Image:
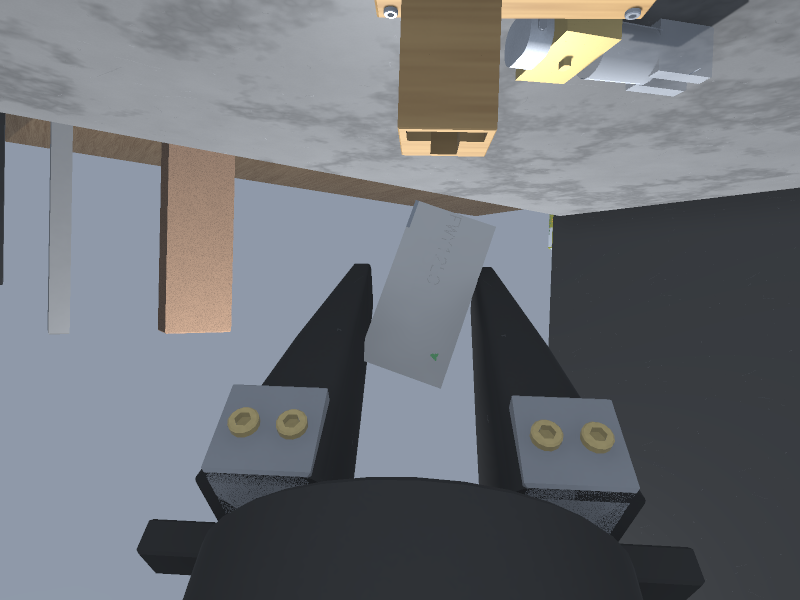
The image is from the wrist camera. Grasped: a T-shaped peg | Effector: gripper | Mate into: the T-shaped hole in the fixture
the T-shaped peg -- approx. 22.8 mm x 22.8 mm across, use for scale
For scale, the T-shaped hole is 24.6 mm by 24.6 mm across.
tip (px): (452, 225)
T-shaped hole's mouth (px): (444, 143)
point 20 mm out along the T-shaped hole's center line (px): (442, 205)
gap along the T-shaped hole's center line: 28.8 mm
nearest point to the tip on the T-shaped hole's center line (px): (442, 232)
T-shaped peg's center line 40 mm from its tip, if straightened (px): (447, 361)
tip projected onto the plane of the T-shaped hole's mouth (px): (455, 126)
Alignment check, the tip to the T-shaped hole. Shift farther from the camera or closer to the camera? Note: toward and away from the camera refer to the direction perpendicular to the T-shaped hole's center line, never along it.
farther
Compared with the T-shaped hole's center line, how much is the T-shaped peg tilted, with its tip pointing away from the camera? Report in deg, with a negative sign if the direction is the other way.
10
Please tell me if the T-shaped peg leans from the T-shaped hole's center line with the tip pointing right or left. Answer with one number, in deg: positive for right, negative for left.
17
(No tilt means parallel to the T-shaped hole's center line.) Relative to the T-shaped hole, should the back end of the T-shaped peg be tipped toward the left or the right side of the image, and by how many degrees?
Toward the right side, 17 degrees
